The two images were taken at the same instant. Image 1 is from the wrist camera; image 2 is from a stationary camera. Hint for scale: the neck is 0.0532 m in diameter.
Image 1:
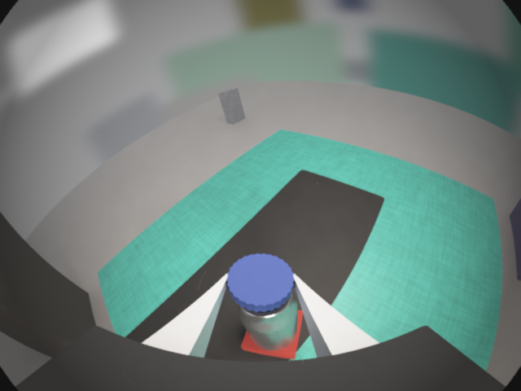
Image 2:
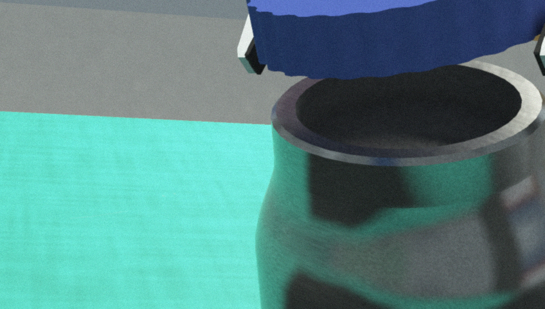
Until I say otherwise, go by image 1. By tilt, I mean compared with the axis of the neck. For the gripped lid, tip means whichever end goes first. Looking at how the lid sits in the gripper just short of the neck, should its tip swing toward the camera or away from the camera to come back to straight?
Its tip should swing 2° toward the camera.
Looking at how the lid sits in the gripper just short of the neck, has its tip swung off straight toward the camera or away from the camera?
Its tip has swung 2° away from the camera.
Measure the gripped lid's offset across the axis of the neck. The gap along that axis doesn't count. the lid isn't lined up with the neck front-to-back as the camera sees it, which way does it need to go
forward, toward the camera
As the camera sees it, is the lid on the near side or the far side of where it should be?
the far side
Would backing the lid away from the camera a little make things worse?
Yes
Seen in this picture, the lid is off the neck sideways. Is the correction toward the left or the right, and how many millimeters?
Toward the right, 1.5 mm
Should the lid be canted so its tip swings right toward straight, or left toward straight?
Right
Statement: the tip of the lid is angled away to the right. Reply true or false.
false
